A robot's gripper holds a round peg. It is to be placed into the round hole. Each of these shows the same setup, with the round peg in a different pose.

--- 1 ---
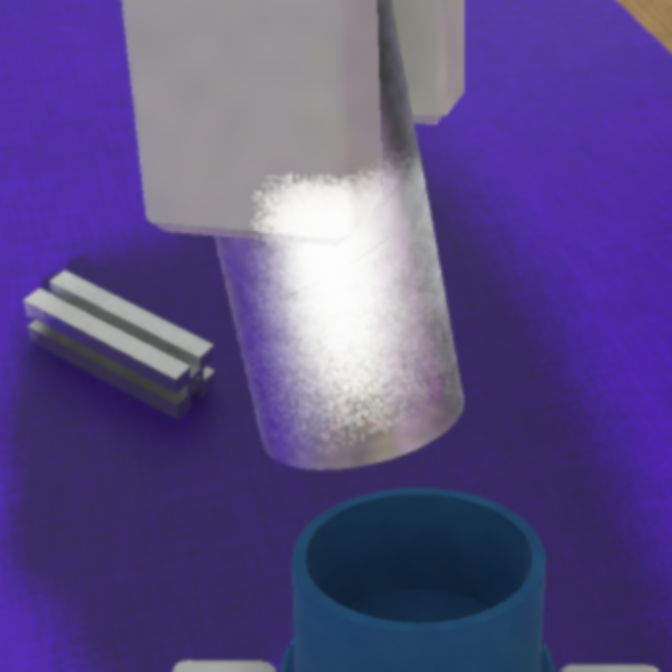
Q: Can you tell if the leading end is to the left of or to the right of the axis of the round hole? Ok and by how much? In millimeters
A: Left, 5.3 mm

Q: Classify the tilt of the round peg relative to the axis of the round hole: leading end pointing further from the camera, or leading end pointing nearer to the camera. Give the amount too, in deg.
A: Nearer, 1°

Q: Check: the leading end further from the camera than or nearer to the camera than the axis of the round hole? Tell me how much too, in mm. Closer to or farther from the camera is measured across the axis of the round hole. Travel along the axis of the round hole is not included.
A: Further, 1.8 mm

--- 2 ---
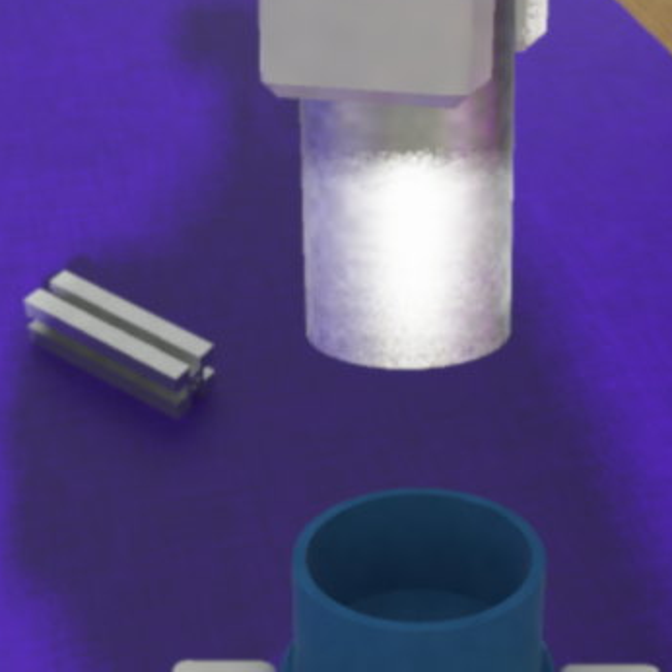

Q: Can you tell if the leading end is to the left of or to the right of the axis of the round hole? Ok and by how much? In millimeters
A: Left, 1.2 mm

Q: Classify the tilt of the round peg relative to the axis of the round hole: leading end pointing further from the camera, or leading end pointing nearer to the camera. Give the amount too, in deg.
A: Nearer, 1°

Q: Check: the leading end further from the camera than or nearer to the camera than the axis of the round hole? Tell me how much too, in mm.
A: Further, 4.8 mm

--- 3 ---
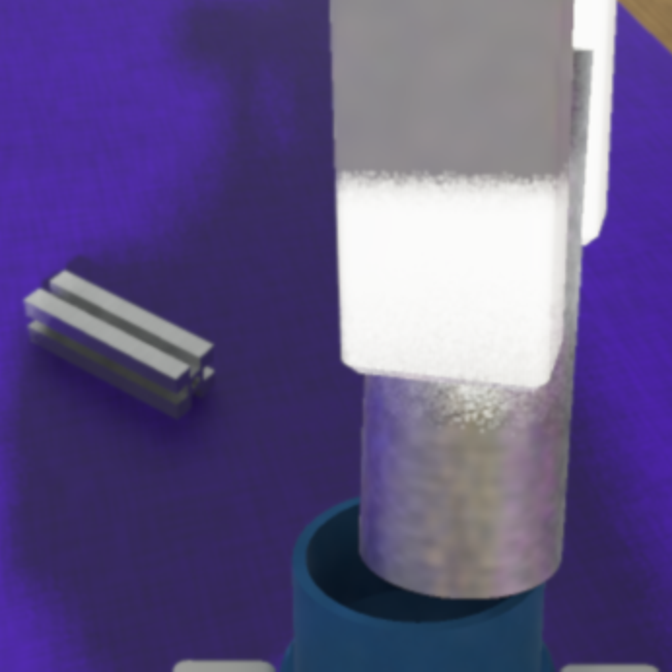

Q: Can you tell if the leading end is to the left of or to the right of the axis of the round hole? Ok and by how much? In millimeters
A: Right, 3.9 mm

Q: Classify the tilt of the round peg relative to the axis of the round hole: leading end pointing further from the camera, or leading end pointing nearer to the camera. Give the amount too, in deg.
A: Nearer, 6°

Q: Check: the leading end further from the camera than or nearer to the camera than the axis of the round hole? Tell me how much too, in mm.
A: Nearer, 0.8 mm

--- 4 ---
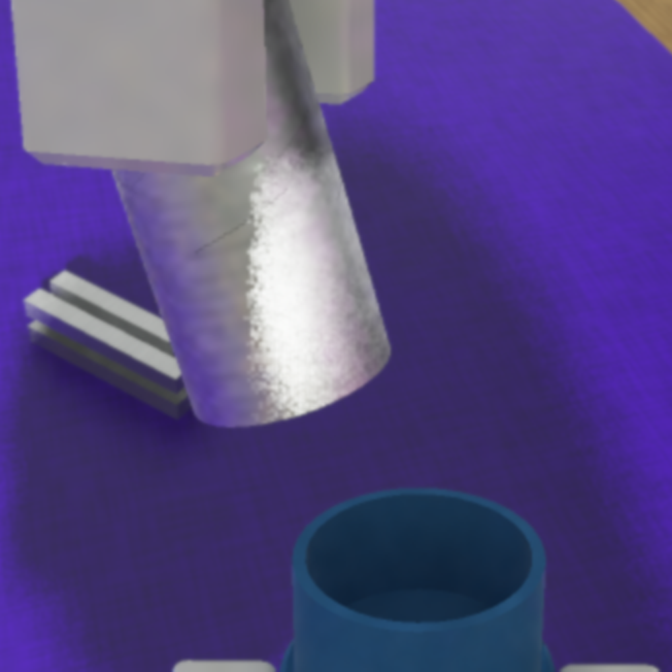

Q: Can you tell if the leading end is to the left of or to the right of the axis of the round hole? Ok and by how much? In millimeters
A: Left, 11.9 mm

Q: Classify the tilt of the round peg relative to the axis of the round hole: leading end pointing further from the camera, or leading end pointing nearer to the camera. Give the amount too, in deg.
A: Nearer, 3°

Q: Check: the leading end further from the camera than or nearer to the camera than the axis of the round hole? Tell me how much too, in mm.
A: Further, 4.2 mm

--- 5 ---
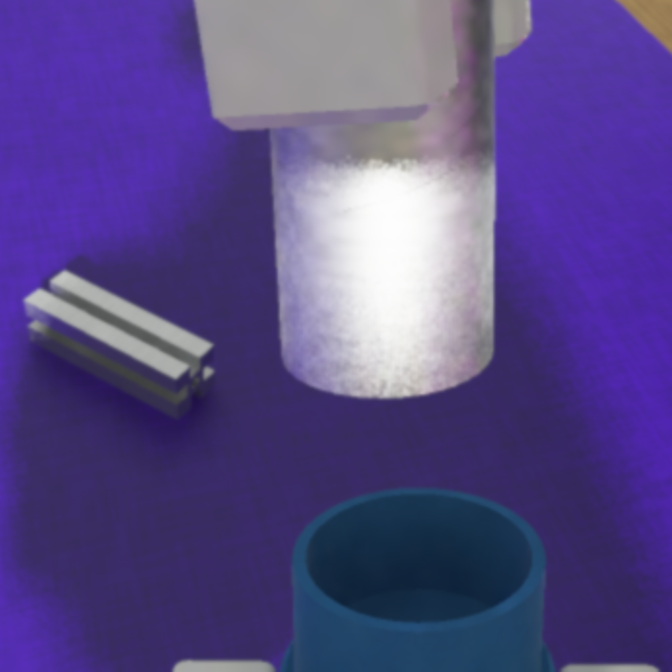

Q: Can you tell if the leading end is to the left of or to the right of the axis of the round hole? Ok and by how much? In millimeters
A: Left, 3.1 mm

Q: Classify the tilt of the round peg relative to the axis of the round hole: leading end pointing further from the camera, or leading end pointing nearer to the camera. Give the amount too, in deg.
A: Further, 1°

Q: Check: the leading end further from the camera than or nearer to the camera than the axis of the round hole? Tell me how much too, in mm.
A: Further, 0.8 mm

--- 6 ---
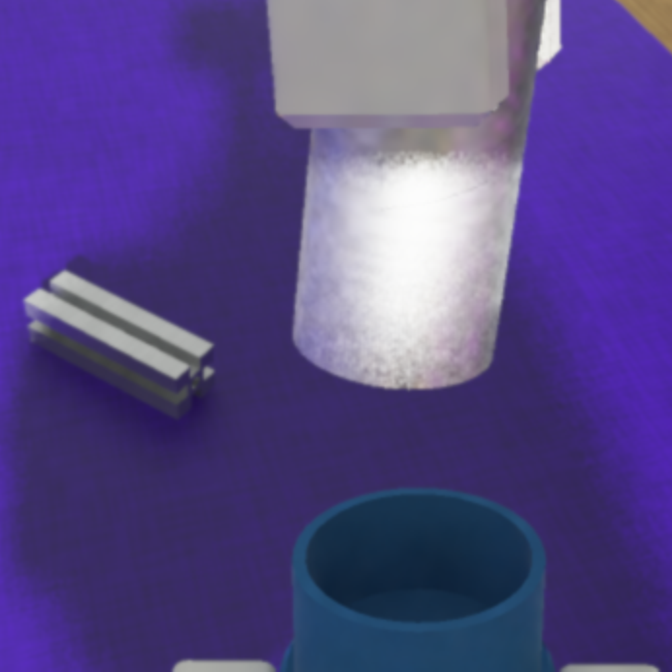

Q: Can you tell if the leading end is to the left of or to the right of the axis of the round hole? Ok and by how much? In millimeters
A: Left, 2.6 mm

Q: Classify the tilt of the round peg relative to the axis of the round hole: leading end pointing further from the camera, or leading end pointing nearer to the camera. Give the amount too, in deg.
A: Further, 3°

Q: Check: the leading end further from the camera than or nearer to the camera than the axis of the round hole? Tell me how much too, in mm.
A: Further, 5.4 mm

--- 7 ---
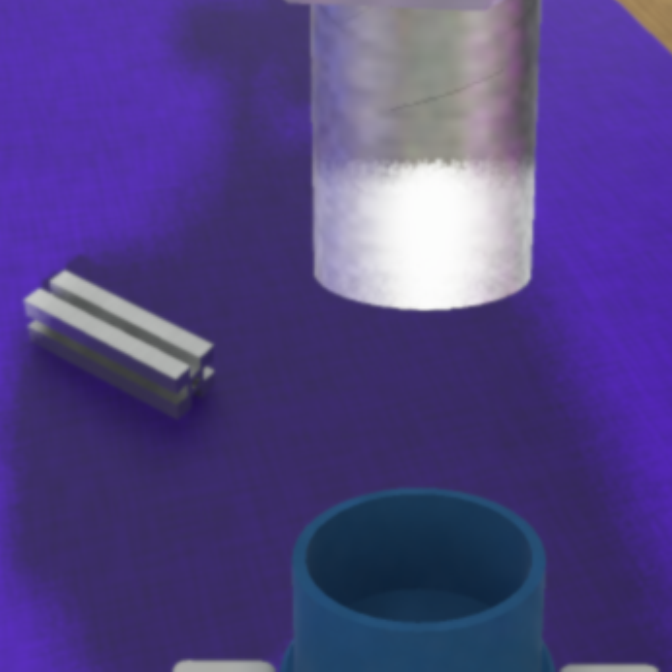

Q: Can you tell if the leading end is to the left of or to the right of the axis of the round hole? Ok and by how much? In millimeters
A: 0.0 mm

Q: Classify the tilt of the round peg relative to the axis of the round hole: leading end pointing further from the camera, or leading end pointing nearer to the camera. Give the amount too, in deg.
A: 0°

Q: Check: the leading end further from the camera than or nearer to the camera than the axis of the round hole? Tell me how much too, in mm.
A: 0.0 mm

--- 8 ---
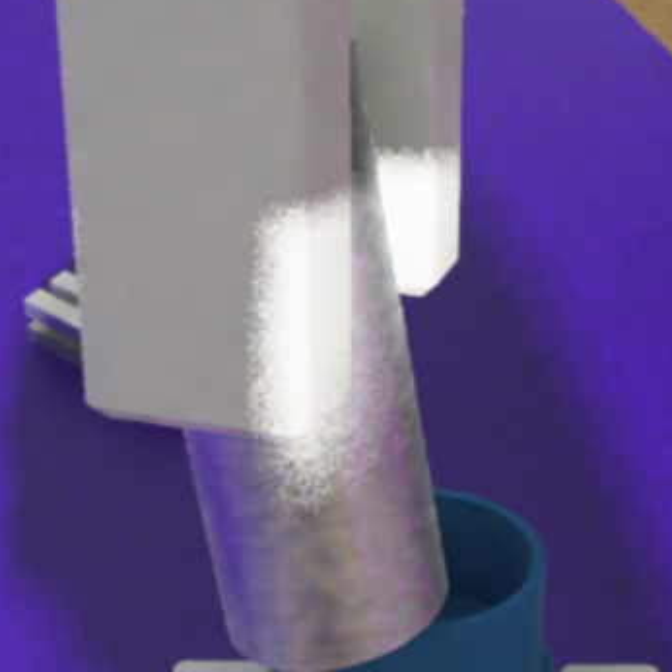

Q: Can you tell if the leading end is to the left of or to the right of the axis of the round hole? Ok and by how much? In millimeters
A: Left, 7.3 mm

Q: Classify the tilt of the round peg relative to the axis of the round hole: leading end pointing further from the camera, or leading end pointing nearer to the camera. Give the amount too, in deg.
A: Nearer, 2°

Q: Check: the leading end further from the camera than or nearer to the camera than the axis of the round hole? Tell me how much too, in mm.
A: Nearer, 9.9 mm
